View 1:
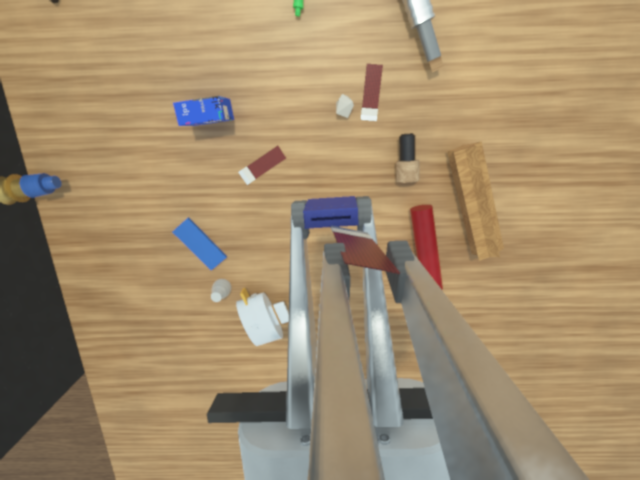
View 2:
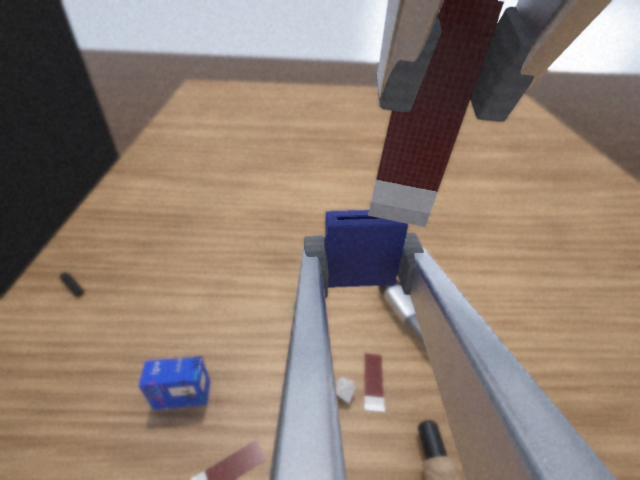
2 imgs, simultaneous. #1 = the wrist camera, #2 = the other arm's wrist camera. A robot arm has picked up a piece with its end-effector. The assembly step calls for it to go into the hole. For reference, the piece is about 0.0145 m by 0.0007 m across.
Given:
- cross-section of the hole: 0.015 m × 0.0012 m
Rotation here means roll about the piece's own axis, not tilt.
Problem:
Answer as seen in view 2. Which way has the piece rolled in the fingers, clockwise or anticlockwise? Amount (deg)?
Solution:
clockwise, 14 degrees
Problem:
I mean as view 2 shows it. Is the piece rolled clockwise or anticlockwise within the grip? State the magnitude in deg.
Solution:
clockwise, 14 degrees
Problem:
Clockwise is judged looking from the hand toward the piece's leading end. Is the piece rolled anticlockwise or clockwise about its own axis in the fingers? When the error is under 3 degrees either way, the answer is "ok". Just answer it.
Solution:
clockwise
